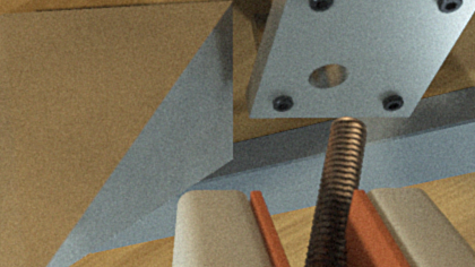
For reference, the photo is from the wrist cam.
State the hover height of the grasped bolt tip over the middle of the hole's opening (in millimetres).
15.3 mm

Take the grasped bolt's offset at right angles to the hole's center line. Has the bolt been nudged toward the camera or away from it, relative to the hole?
Toward it

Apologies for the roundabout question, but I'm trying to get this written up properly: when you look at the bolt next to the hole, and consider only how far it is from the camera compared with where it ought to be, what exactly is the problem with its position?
It's too close to the camera

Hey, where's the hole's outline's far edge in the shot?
(331, 87)

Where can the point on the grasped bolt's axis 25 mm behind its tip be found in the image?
(326, 261)

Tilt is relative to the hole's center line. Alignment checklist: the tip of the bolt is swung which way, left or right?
right

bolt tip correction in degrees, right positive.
-19

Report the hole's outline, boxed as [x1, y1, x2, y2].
[308, 64, 348, 88]

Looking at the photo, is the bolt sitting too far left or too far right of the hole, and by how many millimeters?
Too far right, 1.2 mm

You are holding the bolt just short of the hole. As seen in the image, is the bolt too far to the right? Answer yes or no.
Yes

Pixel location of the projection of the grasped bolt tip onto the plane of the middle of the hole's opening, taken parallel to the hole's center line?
(329, 55)

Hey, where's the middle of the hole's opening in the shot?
(328, 76)

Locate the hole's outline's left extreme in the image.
(308, 81)

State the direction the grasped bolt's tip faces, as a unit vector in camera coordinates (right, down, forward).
[0.29, -0.71, 0.64]

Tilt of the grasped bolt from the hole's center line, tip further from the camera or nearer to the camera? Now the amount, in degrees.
Further, 10°

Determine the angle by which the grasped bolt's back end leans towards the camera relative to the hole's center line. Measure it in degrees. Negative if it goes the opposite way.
10

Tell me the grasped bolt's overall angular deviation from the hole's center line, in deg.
21°
